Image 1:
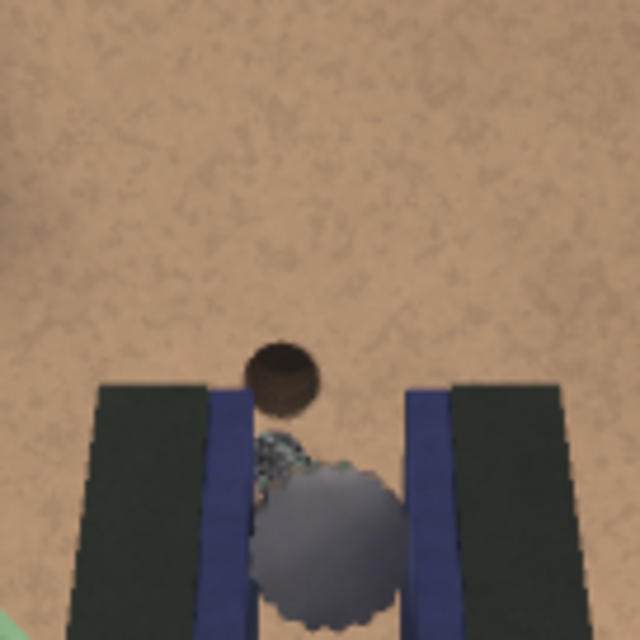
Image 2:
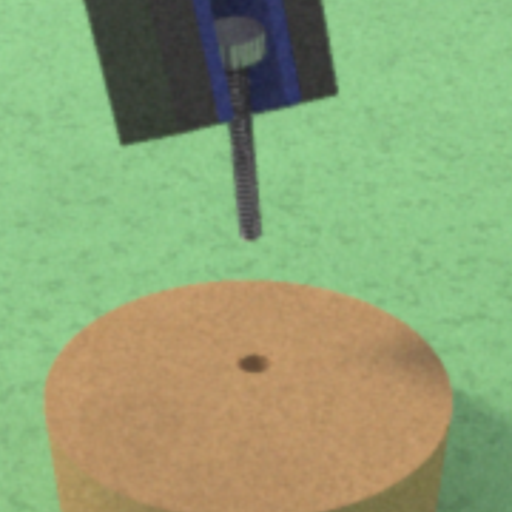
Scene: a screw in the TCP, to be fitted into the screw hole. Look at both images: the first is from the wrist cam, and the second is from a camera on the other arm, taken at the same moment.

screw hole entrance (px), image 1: (280, 380)
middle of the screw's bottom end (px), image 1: (274, 456)
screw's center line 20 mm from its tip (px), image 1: (318, 528)
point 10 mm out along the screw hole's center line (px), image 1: (277, 410)
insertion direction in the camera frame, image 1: [0.00, -0.23, 0.97]
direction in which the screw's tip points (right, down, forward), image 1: [-0.12, -0.20, 0.97]
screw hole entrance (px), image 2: (254, 362)
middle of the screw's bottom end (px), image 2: (251, 235)
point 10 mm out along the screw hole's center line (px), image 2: (255, 297)
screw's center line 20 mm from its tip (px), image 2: (235, 77)
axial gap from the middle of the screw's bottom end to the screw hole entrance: 18 mm
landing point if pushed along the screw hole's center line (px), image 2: (251, 359)
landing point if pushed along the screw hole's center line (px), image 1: (280, 396)
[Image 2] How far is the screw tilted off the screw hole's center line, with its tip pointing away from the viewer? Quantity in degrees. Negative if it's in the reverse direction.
5.3
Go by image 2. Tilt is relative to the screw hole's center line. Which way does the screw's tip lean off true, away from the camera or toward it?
Away
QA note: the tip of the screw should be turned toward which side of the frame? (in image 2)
Left
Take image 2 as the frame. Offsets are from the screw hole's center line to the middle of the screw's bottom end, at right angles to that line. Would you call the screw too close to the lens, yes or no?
No
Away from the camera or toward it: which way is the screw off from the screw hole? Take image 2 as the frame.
away
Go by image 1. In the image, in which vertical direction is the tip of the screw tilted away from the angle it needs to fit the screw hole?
Down
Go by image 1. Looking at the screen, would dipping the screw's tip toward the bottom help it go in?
No
